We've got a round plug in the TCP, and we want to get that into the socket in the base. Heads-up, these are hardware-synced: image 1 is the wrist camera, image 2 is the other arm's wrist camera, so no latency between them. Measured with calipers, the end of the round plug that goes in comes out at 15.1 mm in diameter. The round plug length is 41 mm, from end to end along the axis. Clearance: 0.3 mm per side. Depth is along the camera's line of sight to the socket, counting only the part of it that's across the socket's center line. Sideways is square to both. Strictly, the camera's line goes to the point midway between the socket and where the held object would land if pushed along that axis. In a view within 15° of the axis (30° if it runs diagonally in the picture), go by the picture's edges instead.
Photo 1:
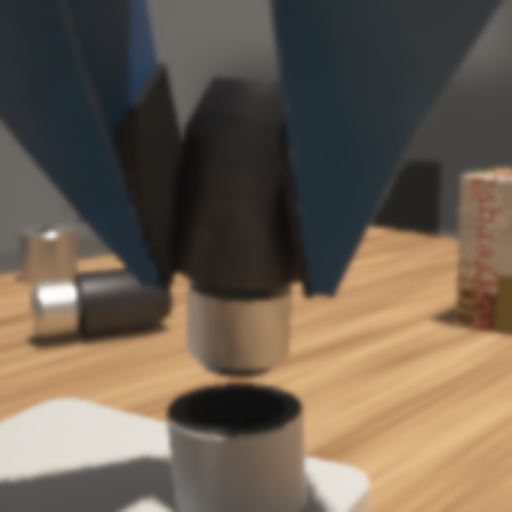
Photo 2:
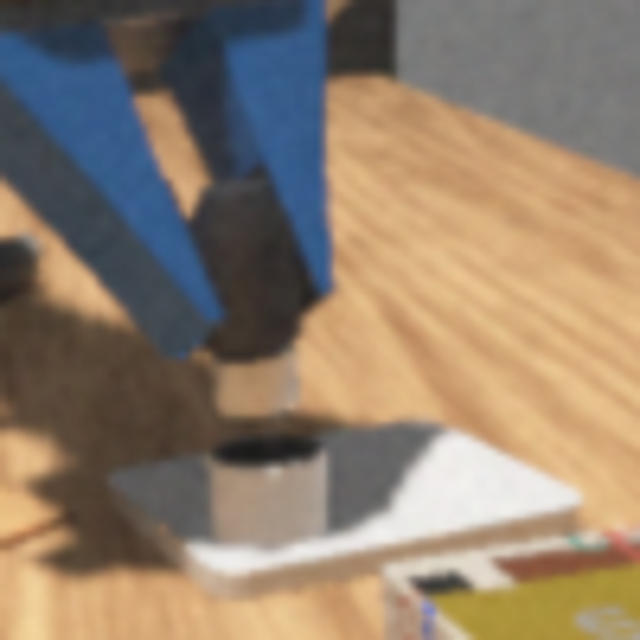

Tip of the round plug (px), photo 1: (237, 364)
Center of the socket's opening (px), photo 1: (234, 407)
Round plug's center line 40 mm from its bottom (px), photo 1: (256, 83)
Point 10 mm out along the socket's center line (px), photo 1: (230, 343)
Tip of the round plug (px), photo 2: (260, 414)
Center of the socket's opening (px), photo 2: (266, 450)
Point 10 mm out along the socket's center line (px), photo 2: (264, 396)
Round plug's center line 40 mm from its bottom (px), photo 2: (233, 189)
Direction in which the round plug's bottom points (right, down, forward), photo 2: [0.14, 0.90, 0.42]
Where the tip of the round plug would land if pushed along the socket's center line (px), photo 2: (262, 451)
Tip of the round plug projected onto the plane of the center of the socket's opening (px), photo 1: (239, 408)
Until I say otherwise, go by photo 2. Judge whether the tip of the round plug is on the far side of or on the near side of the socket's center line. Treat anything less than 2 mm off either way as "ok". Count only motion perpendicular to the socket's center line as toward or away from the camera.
ok
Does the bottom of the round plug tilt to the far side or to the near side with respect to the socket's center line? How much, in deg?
Far side, 2°
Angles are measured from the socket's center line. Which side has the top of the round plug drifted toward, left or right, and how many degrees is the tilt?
Left, 4°
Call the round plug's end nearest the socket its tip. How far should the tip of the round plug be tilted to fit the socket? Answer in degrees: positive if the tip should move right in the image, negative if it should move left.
-4°
